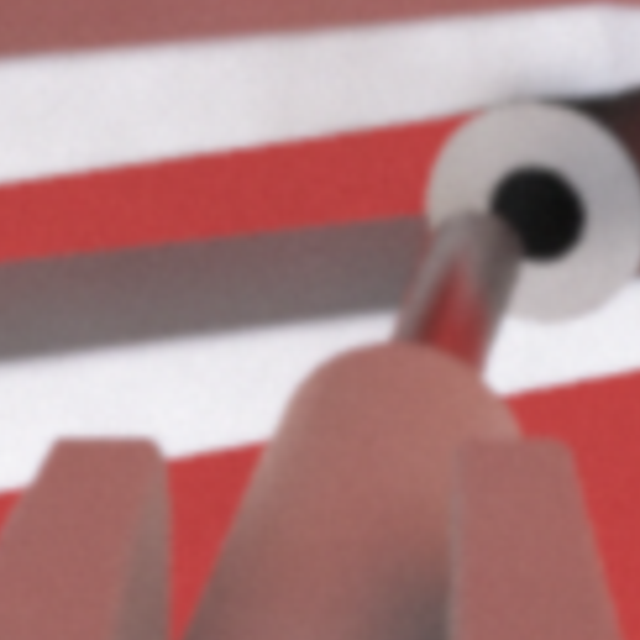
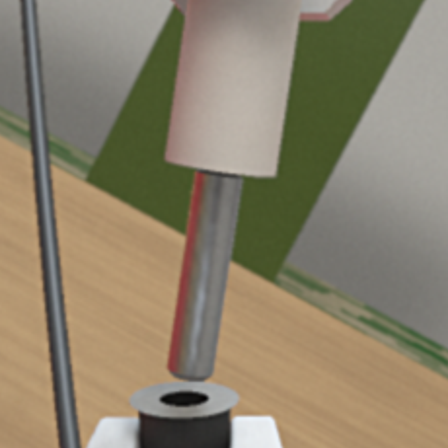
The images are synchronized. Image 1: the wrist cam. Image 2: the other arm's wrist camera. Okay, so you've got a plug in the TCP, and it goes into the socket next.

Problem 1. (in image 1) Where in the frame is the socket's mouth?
(537, 214)

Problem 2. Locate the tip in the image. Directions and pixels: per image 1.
(477, 249)

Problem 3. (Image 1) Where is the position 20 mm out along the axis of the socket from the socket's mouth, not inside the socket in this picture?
(382, 364)

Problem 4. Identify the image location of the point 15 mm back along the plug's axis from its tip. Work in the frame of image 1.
(414, 418)

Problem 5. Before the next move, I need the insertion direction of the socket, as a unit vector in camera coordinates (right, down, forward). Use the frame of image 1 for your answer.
[0.32, -0.18, 0.93]

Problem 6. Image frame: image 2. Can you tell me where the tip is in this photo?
(188, 377)

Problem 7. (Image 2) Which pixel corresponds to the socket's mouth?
(184, 399)

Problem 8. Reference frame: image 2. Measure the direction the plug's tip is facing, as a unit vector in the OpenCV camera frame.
[-0.14, 0.99, 0.09]

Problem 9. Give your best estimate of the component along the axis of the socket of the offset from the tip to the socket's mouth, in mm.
2.5

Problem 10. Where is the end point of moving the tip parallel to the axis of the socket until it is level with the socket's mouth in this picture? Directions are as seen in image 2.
(189, 406)

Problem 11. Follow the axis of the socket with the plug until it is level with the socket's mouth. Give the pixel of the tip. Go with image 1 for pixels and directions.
(495, 232)

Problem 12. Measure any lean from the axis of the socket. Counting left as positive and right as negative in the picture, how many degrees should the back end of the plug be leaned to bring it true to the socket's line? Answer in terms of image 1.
8°

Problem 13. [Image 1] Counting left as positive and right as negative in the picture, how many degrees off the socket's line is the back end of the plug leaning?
-8°

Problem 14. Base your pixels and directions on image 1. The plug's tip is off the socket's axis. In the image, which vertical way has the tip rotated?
Up

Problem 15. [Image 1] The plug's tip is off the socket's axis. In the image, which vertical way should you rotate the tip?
Down

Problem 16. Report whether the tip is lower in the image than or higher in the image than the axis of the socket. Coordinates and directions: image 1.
Lower
